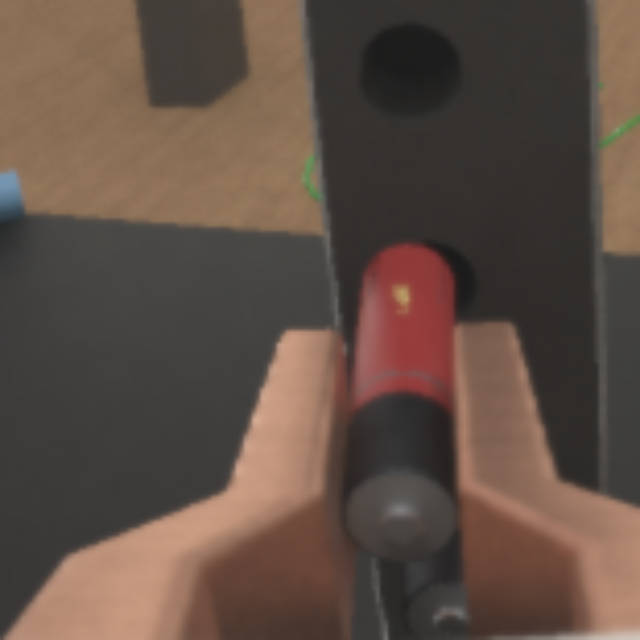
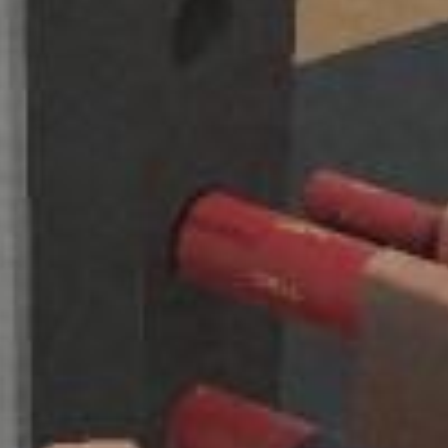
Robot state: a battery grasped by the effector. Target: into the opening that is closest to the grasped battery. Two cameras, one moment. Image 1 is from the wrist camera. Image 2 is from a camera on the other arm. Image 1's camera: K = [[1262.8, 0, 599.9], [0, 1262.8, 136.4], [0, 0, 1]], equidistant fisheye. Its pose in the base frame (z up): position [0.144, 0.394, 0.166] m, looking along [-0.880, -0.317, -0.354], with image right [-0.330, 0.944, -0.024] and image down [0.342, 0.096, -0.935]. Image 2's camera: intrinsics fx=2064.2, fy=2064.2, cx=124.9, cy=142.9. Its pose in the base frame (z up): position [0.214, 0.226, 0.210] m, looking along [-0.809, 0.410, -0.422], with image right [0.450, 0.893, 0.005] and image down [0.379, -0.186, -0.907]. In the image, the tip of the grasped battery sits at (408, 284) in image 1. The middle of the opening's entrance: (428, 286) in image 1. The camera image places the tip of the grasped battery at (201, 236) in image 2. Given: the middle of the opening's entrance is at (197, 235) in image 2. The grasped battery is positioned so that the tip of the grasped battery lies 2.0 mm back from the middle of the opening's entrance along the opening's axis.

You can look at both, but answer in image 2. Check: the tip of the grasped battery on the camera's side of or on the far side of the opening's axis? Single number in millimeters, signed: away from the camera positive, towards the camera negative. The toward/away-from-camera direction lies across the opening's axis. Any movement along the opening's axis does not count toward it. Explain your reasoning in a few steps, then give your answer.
Image 2: tip at (201, 236), opening at (197, 235)
Image 1: tip at (408, 284), opening at (428, 286)
Let g be the gap along the axis, d the offset away from image 2's camera, and s the offset downward in image 2
s ≈ -0.1 mm
In image 2 it looks 0.4 mm out along the axis: 0.86 g + 0.51 d = 0.4
In image 1 it looks -2.3 mm across the axis (right is positive): 0.89 d - 0.46 s = -2.3
Solving: g = 2.0 mm, d = -2.6 mm
=> -2.6
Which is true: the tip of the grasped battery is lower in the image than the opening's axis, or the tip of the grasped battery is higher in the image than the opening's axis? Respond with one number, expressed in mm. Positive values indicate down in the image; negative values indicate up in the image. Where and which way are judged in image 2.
-0.1
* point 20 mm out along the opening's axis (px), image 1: (427, 374)
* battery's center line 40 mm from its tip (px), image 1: (401, 491)
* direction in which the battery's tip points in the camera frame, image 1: [-0.12, -0.35, 0.93]
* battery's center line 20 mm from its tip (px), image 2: (350, 288)
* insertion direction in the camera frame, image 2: [-0.80, -0.26, 0.55]
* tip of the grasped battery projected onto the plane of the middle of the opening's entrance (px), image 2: (187, 231)
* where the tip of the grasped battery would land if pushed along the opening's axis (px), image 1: (408, 276)
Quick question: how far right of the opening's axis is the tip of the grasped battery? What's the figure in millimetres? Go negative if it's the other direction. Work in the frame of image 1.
-2.3
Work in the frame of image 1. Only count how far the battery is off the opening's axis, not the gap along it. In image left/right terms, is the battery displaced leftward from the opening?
Yes
